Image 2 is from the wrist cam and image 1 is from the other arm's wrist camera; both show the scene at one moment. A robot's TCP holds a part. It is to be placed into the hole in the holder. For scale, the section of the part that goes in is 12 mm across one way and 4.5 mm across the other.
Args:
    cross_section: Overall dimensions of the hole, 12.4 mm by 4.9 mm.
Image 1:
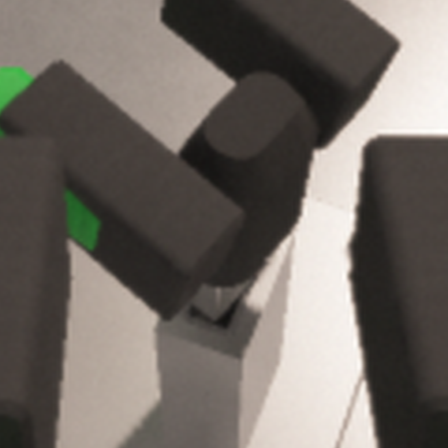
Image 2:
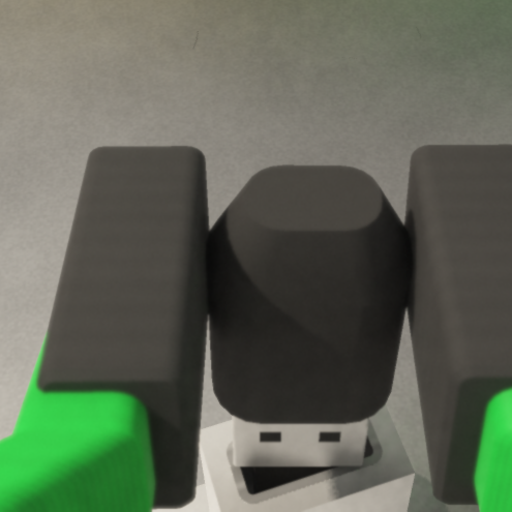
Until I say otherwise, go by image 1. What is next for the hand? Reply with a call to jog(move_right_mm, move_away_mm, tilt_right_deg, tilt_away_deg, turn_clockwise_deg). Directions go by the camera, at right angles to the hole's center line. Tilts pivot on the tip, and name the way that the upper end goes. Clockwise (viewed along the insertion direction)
jog(-0.7, -0.2, -2, 4, -18)
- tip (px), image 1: (233, 273)
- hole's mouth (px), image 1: (226, 276)
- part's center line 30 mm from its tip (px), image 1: (247, 143)
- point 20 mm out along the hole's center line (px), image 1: (228, 185)
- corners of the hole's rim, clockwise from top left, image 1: (226, 225), (265, 239), (227, 329), (187, 315)
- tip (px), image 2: (297, 445)
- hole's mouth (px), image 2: (304, 451)
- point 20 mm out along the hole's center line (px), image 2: (306, 343)
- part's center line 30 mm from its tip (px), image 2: (310, 244)
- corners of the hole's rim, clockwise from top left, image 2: (233, 448), (356, 409), (375, 454), (249, 496)
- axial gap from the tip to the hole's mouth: 0.0 cm
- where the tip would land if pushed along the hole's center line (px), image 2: (297, 447)
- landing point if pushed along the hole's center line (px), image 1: (233, 274)
